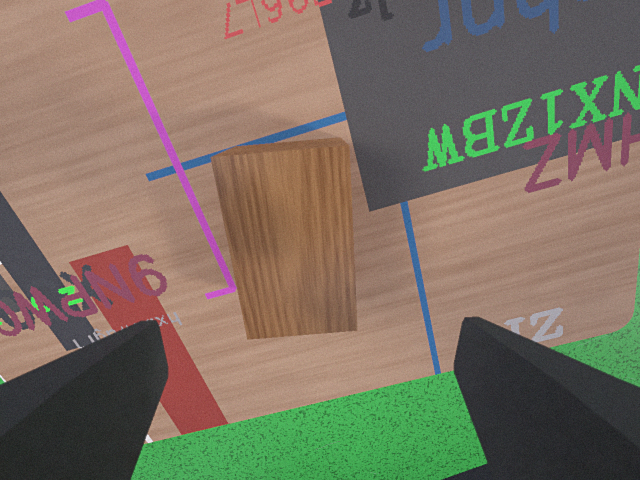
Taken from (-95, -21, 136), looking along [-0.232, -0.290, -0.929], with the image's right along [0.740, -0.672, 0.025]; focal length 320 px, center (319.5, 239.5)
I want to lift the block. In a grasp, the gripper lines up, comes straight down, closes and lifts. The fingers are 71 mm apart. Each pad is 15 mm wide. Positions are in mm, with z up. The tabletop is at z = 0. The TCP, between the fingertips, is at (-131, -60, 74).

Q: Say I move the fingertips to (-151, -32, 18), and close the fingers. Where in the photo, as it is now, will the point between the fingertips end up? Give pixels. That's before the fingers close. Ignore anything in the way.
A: (225, 236)

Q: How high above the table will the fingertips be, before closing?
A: 18 mm

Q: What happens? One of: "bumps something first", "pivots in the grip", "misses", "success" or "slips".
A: bumps something first
